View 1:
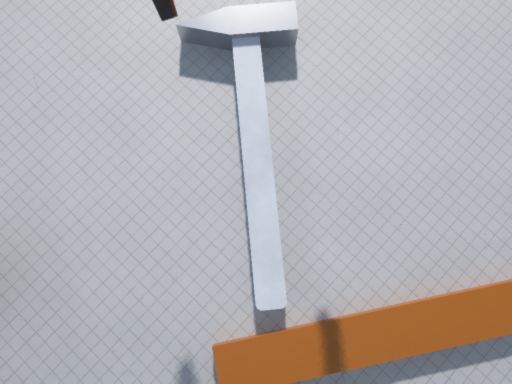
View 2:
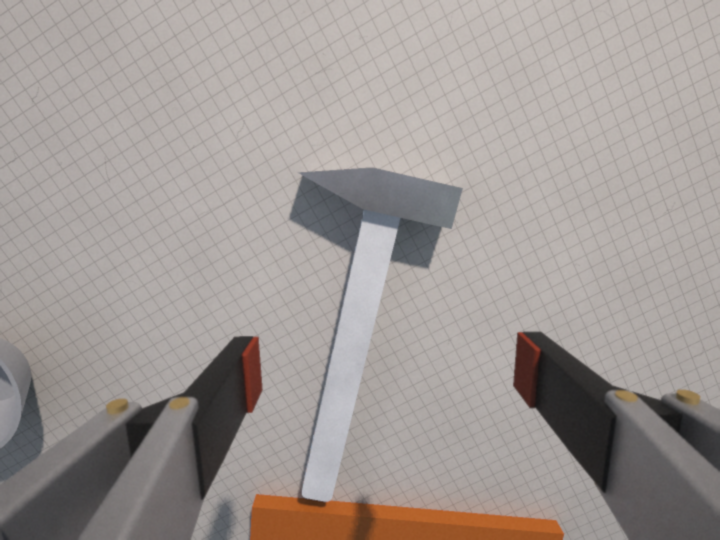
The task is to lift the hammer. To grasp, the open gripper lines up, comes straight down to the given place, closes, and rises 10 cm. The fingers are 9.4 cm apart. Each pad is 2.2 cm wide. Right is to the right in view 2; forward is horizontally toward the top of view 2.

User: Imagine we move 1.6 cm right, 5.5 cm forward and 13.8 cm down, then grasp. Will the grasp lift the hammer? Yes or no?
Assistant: No
